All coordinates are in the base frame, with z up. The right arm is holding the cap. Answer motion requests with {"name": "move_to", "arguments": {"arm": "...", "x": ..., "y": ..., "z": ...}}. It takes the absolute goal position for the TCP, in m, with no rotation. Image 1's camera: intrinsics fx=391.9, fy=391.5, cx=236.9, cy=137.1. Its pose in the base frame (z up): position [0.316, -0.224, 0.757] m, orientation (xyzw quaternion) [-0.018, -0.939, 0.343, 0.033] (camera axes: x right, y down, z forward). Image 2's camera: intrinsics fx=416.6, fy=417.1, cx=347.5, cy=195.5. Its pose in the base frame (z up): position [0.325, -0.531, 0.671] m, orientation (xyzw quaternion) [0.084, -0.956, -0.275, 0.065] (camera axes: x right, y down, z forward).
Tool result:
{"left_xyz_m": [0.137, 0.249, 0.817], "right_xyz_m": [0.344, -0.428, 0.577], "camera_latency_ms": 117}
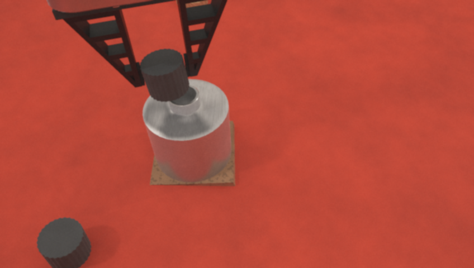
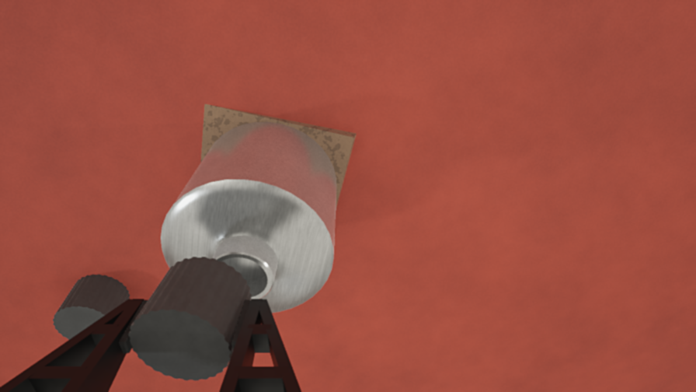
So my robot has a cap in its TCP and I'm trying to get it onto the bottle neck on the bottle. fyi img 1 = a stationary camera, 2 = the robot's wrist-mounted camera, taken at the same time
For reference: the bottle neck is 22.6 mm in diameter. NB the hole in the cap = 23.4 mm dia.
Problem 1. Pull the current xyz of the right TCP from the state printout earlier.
[0.344, -0.428, 0.577]
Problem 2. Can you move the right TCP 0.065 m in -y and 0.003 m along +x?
{"name": "move_to", "arguments": {"arm": "right", "x": 0.347, "y": -0.493, "z": 0.577}}
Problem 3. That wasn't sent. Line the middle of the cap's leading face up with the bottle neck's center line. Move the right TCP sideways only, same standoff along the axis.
{"name": "move_to", "arguments": {"arm": "right", "x": 0.335, "y": -0.428, "z": 0.578}}
